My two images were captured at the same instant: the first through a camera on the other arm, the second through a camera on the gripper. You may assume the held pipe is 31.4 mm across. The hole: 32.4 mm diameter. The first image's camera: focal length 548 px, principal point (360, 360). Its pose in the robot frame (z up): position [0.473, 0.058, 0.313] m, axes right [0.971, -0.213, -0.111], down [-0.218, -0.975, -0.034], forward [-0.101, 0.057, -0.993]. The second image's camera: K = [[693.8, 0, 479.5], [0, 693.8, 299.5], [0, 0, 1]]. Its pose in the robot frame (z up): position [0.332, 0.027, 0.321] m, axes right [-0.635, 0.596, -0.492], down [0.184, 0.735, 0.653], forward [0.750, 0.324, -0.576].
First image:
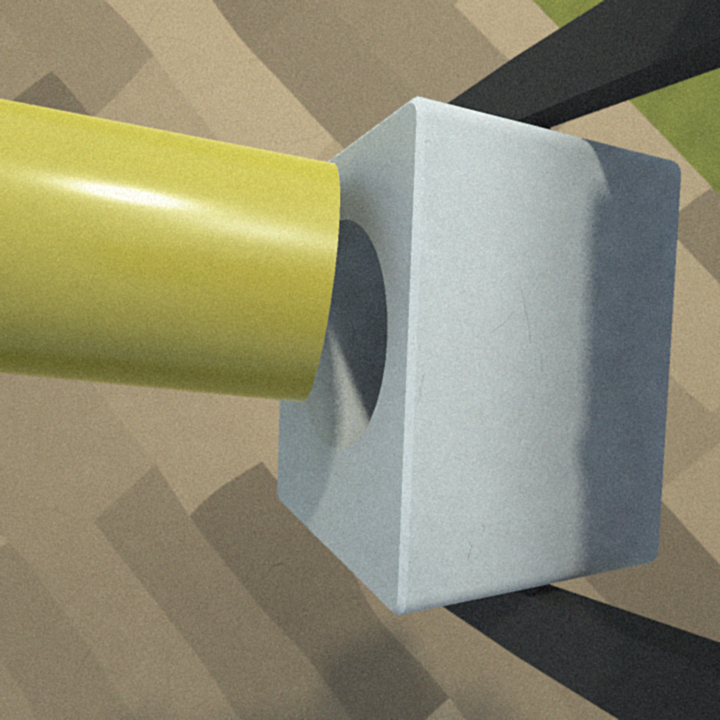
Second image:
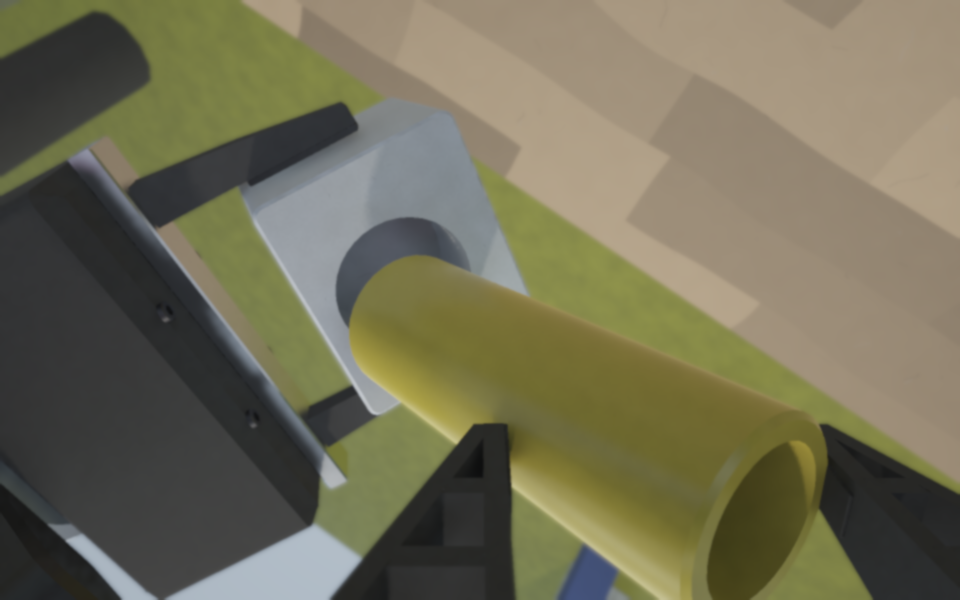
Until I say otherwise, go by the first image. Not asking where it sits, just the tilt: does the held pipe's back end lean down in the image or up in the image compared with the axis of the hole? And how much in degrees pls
up, 4 degrees

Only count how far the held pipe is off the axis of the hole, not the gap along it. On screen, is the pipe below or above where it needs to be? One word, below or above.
above

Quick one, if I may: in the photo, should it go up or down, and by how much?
Down, 7 mm

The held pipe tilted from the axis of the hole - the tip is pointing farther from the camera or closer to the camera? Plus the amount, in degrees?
closer, 13 degrees

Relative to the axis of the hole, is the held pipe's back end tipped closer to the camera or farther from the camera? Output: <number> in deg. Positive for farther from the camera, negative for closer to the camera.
13

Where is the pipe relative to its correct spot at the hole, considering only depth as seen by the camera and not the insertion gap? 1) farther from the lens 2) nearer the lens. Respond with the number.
2
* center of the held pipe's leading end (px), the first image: (315, 285)
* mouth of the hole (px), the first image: (334, 335)
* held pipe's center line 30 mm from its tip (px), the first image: (72, 251)
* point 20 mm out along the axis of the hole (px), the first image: (189, 330)
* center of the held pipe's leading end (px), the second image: (411, 322)
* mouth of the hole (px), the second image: (405, 286)
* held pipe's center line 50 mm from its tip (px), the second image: (560, 407)
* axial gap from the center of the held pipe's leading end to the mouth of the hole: 4 mm
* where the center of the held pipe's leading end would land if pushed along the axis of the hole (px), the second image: (406, 315)
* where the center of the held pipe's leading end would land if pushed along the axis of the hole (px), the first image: (344, 288)
